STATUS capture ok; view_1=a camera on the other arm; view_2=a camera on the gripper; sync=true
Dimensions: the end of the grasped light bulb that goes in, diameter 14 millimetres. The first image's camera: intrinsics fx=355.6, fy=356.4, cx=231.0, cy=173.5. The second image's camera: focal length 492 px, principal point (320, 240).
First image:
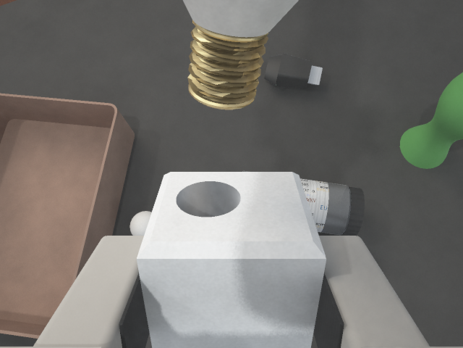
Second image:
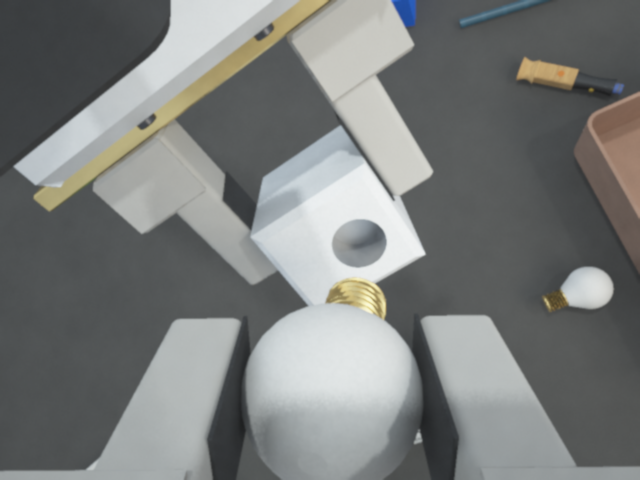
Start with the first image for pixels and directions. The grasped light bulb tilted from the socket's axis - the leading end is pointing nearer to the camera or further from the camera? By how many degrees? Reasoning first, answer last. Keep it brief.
Leading end at (221, 92)
10 mm back along its center line: (228, 43)
If it were straight, that would be at (220, 40)
The difference has a component of 2.0 px nearer to the camera
At about 0.97 px/mm, that's 2.0 / 0.97 = 2.1 mm
Its rear end leans asin(2.1 / 10) = 12° that way, so its leading end points further from the camera
Final answer: further, 12 deg

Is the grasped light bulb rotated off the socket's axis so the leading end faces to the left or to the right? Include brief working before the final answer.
Leading end at (221, 92)
10 mm back along its center line: (228, 43)
If it were straight, that would be at (220, 40)
The difference has a component of 7.1 px to the right
At about 5.41 px/mm, that's 7.1 / 5.41 = 1.3 mm
Its rear end leans asin(1.3 / 10) = 7° that way, so its leading end points to the left
Final answer: left

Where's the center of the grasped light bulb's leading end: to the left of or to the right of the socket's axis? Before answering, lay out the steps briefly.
Leading end at (221, 92), socket at (208, 197)
Gap along the axis ≈ 25.3 mm
Pushed straight in, it lands at (223, 198)
Its miss has a component of 14.7 px to the right
Scale that way ≈ 4.24 px/mm
Offset = 14.7 / 4.24 = 3.5 mm
Final answer: right
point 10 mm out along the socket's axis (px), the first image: (207, 160)
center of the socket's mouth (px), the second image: (359, 243)
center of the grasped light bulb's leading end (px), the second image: (356, 302)
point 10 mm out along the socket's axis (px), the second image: (363, 262)
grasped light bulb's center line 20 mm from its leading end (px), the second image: (342, 353)
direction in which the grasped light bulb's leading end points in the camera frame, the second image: [0.20, -0.38, 0.90]
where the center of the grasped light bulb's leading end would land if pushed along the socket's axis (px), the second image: (348, 249)
